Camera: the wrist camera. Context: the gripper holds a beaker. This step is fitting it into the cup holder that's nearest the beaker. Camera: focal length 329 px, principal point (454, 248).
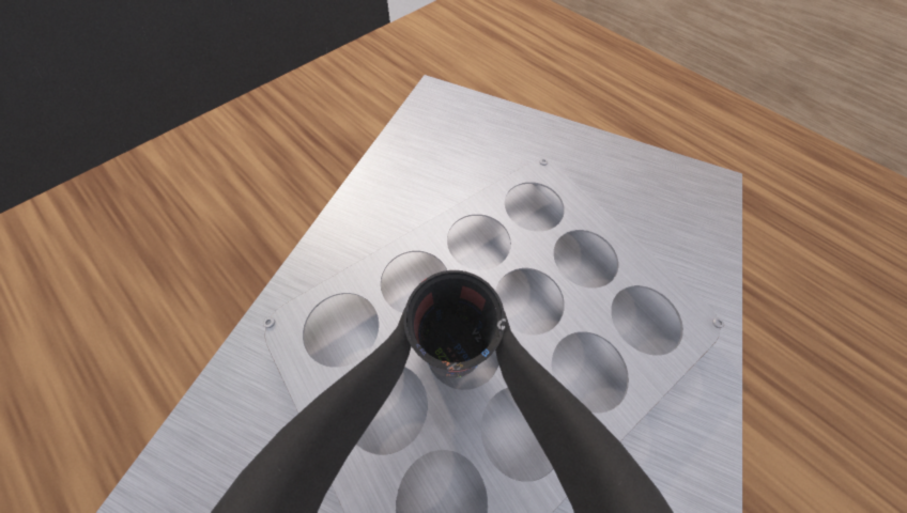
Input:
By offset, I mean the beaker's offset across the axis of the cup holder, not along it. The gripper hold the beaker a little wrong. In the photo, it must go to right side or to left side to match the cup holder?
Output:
Right side
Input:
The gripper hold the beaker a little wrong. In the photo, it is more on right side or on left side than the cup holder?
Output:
Left side
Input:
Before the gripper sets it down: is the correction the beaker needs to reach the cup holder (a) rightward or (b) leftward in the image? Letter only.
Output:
a
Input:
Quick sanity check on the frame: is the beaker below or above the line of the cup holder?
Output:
Above
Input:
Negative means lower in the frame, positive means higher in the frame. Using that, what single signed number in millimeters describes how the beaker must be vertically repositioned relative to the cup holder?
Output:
-1.3 mm
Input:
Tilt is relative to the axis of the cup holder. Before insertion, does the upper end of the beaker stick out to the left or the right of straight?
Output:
left
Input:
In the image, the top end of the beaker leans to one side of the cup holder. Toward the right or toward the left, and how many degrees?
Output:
Toward the left, 2°
